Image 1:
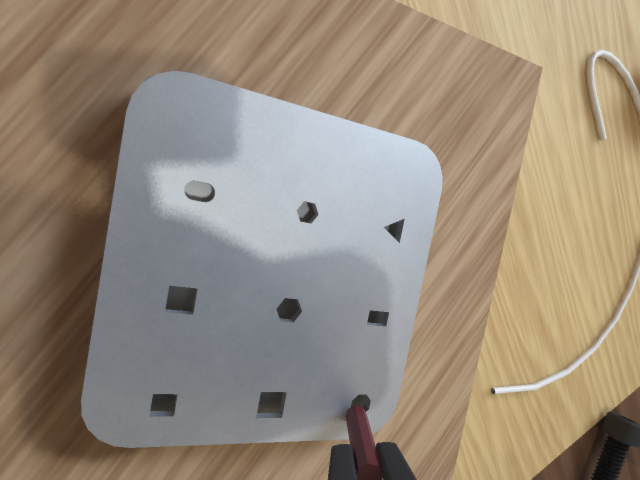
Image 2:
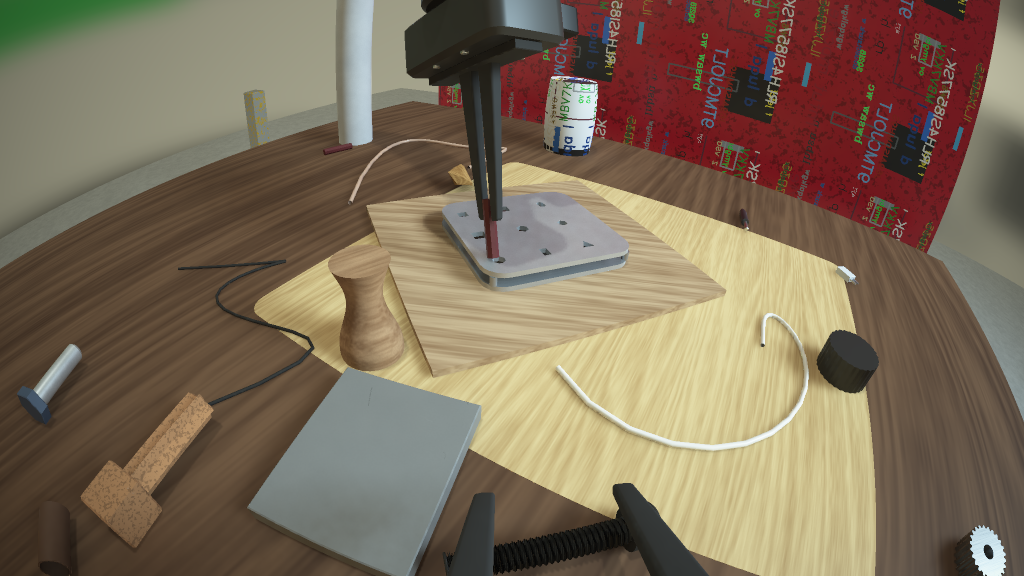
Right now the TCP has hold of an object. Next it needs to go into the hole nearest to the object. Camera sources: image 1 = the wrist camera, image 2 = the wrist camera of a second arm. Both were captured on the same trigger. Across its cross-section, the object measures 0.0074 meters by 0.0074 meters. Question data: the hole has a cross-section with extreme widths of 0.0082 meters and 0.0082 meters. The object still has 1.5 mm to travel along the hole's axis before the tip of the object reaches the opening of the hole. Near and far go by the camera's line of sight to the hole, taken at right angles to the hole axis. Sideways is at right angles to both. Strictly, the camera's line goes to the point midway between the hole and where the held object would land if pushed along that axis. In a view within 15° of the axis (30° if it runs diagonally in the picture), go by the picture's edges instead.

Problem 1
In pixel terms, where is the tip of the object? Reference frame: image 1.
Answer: [356, 415]

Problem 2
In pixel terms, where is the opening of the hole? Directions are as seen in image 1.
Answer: [360, 404]

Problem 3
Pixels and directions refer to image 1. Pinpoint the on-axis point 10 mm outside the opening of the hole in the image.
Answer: [373, 418]

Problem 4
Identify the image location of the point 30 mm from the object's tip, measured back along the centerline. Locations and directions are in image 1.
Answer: [366, 461]

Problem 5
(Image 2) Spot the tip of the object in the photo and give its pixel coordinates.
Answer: [493, 257]

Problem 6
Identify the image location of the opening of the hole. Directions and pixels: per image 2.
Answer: [499, 259]

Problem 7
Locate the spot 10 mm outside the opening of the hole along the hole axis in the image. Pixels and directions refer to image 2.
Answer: [499, 246]

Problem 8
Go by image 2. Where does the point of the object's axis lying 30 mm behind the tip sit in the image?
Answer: [489, 210]

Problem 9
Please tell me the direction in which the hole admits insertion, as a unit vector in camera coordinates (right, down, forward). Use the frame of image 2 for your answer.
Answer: [-0.07, 0.82, 0.57]

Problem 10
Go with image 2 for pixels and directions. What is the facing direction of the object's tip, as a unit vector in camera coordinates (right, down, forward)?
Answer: [0.07, 0.96, 0.26]

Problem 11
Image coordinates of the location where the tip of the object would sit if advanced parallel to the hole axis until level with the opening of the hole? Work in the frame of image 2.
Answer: [493, 259]

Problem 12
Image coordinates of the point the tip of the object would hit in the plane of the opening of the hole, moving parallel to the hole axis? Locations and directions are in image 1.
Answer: [354, 413]

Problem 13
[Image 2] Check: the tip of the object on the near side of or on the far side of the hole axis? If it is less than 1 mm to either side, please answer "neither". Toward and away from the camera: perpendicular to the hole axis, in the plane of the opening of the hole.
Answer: neither

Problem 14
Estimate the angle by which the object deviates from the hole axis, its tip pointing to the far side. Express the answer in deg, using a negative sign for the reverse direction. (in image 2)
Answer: -20

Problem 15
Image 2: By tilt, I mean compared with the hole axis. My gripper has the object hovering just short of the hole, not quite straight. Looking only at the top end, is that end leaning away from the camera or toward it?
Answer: Away from the camera.

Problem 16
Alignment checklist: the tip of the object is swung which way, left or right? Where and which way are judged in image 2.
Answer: right

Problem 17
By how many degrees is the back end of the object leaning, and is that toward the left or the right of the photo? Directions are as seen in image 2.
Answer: 8°, toward the left.
